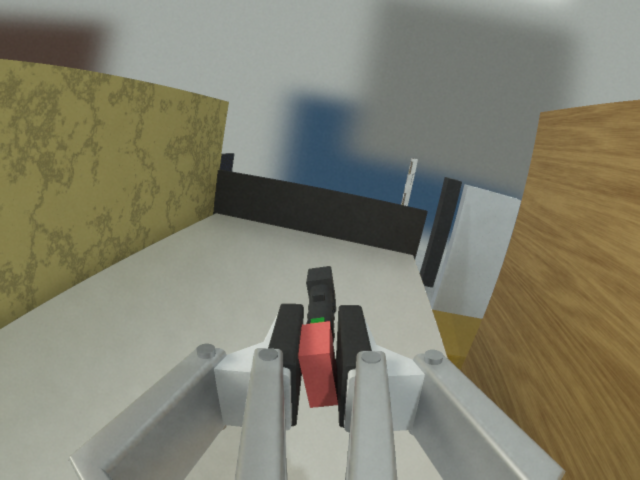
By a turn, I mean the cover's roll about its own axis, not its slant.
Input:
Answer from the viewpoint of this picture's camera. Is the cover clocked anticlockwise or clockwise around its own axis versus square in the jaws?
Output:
Anticlockwise
